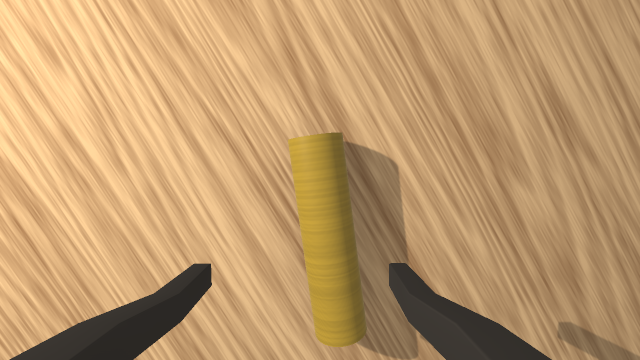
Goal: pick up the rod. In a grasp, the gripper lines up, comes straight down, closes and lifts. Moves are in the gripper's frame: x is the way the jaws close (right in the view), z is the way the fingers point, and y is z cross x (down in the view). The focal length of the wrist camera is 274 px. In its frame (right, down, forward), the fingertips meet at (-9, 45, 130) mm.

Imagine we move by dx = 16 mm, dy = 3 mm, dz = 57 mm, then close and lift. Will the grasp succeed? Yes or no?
No

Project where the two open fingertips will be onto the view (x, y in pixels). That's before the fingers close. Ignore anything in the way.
(268, 242) and (392, 242)

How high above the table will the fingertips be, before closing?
34 mm
